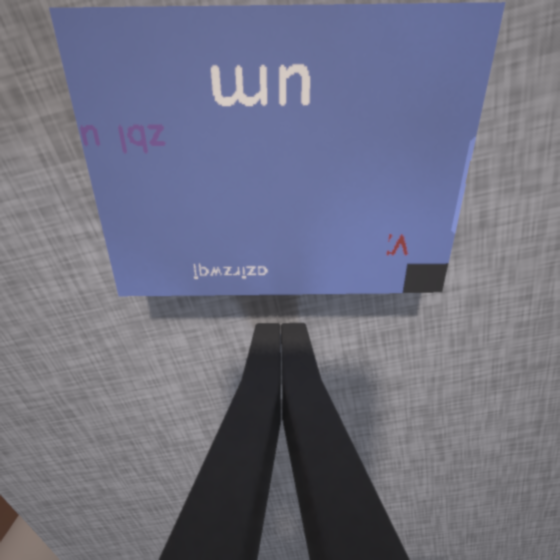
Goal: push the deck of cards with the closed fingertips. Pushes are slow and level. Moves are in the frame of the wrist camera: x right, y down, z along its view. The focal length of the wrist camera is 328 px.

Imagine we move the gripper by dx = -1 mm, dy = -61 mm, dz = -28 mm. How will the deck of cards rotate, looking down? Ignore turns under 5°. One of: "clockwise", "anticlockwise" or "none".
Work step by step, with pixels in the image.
The push goes from (280, 343) to (276, 117).
In the image, it goes mostly up.
The center of mass is at (278, 170).
The push's line passes through the center of mass.
Pushing up, through the center of mass, slides it with almost no turn.
Answer: none

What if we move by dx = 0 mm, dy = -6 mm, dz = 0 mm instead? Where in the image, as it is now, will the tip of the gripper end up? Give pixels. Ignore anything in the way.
(280, 324)
